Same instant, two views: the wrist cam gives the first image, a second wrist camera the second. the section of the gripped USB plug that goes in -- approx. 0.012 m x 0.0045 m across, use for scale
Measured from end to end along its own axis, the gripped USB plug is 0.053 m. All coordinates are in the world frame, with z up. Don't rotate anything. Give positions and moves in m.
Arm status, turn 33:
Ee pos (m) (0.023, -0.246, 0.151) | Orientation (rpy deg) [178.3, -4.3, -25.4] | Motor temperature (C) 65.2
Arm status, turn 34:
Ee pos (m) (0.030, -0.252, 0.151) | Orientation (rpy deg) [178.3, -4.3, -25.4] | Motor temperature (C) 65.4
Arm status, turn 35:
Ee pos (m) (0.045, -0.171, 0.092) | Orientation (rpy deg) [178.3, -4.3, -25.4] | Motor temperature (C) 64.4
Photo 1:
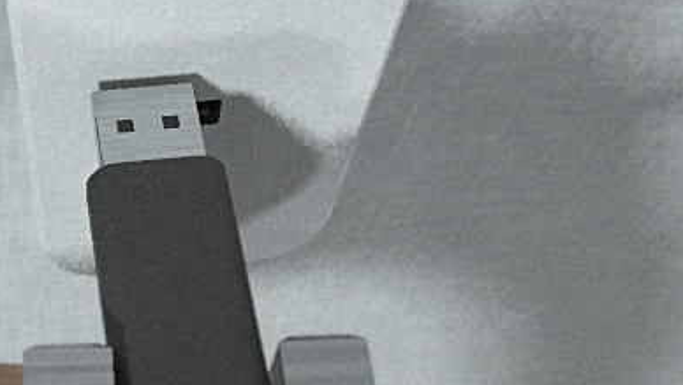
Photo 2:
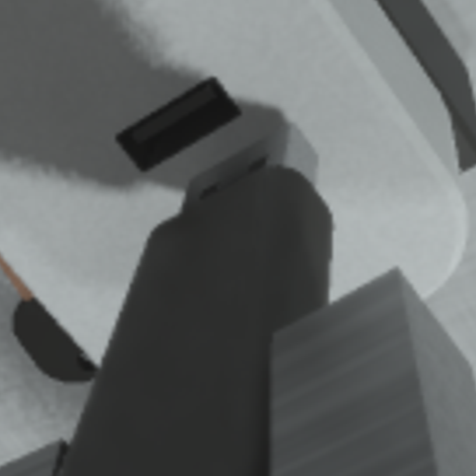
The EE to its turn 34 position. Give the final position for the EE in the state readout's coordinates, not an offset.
(0.030, -0.252, 0.151)
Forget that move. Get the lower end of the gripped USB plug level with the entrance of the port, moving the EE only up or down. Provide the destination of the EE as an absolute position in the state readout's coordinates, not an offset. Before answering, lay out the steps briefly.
Now at (0.045, -0.171, 0.092)
Move by (0.000, 0.000, -0.002)
x: 0.045 + 0.000 = 0.045
y: -0.171 + 0.000 = -0.171
z: 0.092 - 0.002 = 0.090
=> (0.045, -0.171, 0.090)
